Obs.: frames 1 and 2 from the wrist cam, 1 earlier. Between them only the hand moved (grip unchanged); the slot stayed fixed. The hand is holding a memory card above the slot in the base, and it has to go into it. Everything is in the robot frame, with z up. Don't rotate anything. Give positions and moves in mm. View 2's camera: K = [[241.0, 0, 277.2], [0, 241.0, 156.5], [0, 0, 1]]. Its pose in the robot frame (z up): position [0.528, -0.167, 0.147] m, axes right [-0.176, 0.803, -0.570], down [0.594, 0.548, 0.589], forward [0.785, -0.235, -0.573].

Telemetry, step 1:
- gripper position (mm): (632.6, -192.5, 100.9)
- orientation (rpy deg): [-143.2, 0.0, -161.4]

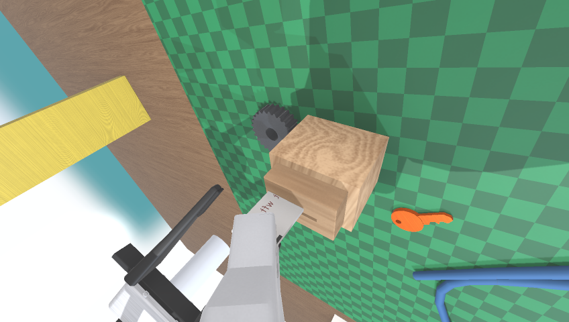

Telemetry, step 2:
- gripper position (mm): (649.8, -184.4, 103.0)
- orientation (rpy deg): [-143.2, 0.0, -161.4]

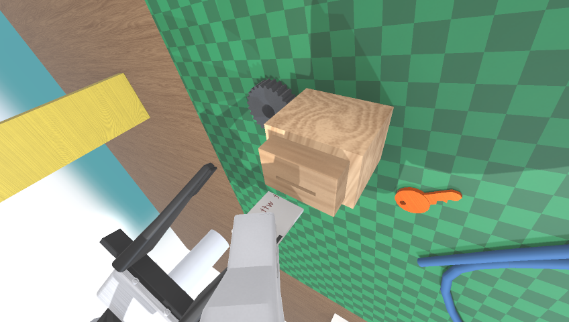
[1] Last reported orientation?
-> [-143.2, 0.0, -161.4]
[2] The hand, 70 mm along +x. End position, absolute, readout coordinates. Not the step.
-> (719.8, -184.4, 103.0)
